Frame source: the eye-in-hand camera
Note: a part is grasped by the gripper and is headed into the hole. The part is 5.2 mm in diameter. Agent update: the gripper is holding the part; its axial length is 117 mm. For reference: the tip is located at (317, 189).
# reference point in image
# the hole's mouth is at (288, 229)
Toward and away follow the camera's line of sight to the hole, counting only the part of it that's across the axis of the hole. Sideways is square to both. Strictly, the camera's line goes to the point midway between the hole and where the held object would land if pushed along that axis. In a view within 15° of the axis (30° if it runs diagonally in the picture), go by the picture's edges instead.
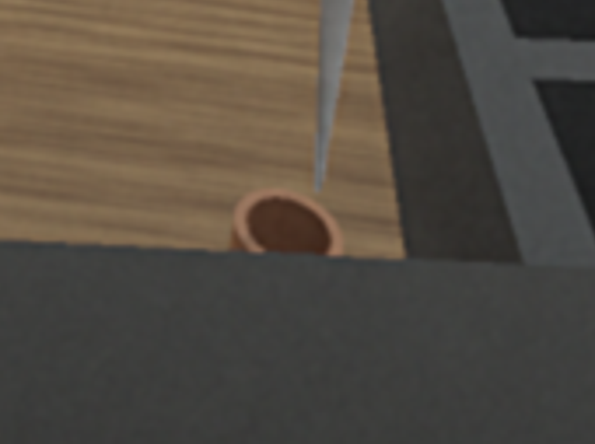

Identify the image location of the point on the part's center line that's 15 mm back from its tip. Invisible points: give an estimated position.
(325, 106)

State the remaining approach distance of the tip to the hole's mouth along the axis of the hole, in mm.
5 mm

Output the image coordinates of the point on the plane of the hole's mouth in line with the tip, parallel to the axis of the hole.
(311, 217)

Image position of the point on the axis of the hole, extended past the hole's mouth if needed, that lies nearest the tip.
(294, 200)

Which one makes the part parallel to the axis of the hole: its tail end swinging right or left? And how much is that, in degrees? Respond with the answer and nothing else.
right, 5°

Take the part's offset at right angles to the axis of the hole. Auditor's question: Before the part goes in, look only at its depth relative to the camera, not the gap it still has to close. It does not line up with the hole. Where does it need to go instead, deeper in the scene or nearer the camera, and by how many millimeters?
Nearer the camera, 4 mm

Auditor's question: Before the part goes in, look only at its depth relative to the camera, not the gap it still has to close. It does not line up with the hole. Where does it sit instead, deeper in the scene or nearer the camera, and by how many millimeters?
Deeper in the scene, 4 mm
